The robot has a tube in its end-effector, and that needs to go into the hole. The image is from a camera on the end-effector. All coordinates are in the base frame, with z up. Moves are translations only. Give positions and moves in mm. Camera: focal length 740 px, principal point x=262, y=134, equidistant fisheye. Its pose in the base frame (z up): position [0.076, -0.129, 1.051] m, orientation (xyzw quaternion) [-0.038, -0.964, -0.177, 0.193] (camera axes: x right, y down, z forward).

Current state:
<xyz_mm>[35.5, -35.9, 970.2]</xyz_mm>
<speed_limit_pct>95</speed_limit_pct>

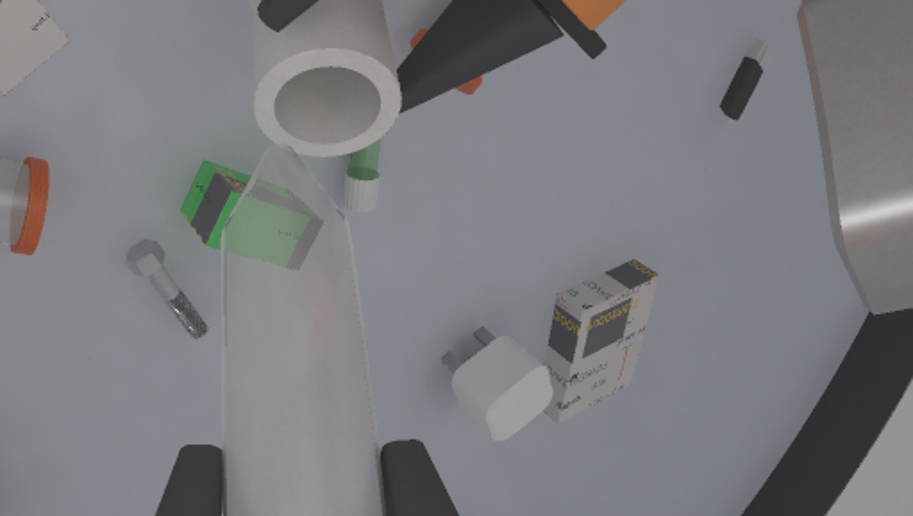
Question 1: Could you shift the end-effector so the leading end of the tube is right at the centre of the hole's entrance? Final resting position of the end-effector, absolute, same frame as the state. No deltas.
[15.6, -39.8, 955.5]

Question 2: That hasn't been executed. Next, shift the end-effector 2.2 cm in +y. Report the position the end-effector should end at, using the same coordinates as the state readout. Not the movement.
[35.5, -13.9, 970.2]
